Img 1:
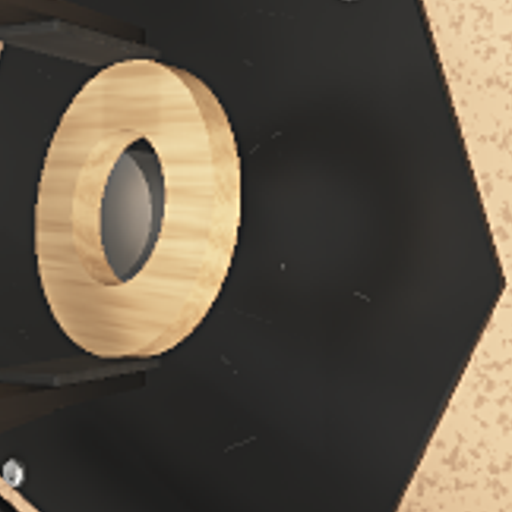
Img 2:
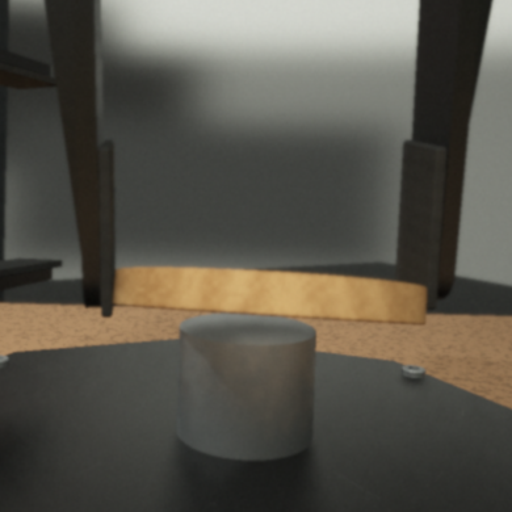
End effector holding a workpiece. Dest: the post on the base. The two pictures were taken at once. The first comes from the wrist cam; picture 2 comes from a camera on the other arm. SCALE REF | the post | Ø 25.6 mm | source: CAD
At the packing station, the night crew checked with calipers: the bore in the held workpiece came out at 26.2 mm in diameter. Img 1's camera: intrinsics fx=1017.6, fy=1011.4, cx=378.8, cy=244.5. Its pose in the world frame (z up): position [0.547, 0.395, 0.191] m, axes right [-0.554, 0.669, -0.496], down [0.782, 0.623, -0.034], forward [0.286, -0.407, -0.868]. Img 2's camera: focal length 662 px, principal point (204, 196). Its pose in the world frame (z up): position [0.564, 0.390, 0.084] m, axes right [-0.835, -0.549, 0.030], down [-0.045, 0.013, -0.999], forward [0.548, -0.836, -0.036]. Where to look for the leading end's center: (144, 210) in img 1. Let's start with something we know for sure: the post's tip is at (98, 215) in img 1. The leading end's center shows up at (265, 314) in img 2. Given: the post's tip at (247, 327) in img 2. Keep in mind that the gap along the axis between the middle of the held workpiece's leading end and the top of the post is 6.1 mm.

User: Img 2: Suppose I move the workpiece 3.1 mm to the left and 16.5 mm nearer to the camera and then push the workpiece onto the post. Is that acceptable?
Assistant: Not yet. That move goes the wrong way. Swing the workpiece's back end 12° nearer to the camera, pivoting on its leading end. Move the workpiece 3.1 mm to the left and 16.5 mm further from the camera. Then push it straight on.
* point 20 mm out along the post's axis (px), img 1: (9, 208)
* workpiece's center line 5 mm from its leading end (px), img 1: (119, 207)
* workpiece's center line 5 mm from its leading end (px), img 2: (267, 283)
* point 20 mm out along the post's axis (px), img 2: (251, 221)
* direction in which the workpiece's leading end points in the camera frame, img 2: [-0.06, 0.98, -0.16]
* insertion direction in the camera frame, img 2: [-0.03, 1.00, 0.04]
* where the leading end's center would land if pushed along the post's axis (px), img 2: (264, 351)
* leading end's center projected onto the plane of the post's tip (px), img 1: (168, 213)
